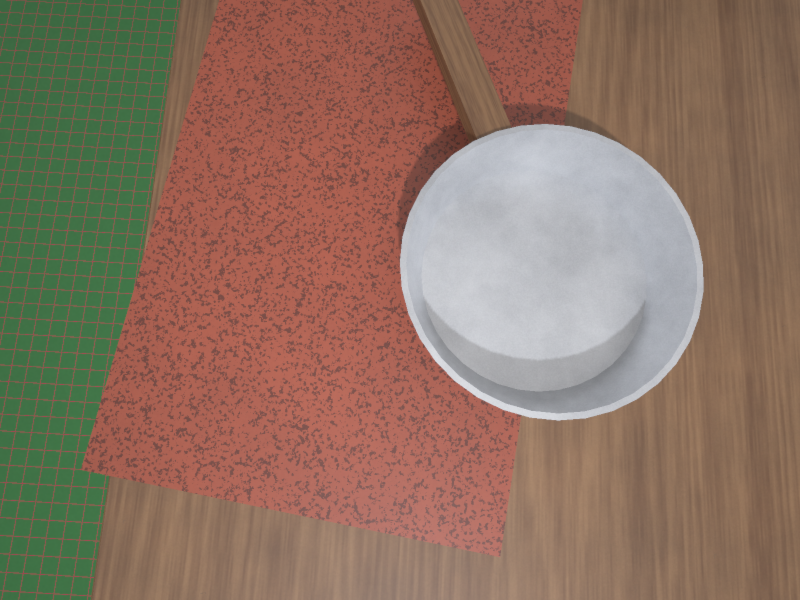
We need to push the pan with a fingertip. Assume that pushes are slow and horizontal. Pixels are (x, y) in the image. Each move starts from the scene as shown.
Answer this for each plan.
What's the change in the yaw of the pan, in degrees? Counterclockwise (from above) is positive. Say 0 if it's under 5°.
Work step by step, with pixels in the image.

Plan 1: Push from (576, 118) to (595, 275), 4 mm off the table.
Center of mass: (532, 261)
Looking along the push, its line passes 40 mm left of the center of mass.
Pushing on the left turns it clockwise.
Answer: -36

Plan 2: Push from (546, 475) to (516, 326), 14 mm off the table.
Center of mass: (532, 261)
Looking along the push, its line passes 19 mm left of the center of mass.
Pushing on the left turns it clockwise.
Answer: -6
